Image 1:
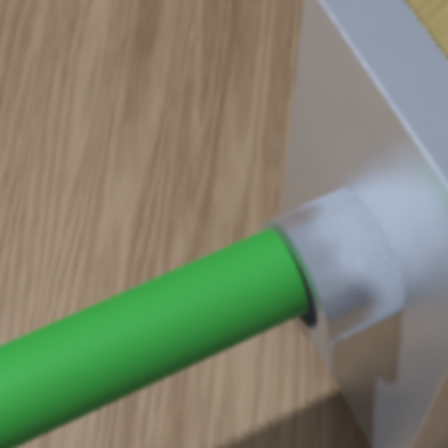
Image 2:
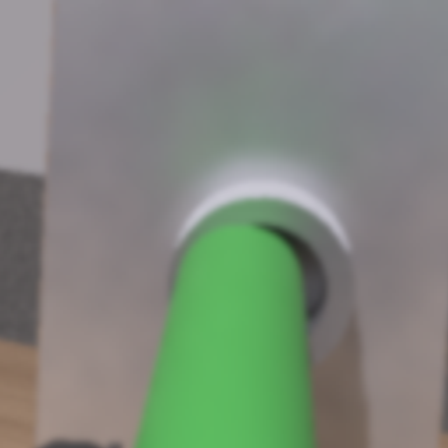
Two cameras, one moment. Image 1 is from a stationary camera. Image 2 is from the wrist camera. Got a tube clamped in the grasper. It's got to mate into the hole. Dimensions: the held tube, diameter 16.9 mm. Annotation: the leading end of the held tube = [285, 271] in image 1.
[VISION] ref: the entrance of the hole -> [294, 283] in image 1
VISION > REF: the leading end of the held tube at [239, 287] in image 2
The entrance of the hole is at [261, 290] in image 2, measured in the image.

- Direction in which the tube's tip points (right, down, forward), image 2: [0.01, -0.21, 0.98]
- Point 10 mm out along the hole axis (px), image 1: [244, 305]

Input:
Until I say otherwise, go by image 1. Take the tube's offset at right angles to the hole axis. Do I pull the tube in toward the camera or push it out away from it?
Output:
Pull it in toward the camera, 1 mm.

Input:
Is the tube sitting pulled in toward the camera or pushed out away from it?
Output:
Pushed out away from the camera, 1 mm.
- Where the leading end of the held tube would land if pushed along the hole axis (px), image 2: [239, 287]
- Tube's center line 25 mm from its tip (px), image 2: [236, 328]
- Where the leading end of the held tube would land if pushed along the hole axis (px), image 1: [286, 270]
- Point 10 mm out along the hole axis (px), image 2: [260, 305]
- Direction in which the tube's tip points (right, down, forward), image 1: [0.88, -0.37, 0.28]

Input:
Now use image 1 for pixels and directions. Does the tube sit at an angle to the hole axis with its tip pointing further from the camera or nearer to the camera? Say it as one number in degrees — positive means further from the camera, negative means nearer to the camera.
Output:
0
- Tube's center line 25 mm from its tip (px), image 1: [160, 327]

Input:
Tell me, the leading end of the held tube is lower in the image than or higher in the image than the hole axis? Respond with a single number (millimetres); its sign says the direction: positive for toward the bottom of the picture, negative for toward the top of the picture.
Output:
-3

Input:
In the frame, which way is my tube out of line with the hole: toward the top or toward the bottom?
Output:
top

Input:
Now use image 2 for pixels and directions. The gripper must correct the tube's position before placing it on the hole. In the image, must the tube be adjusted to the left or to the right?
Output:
To the right

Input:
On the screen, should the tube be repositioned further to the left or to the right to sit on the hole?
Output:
It should be repositioned further to the right.
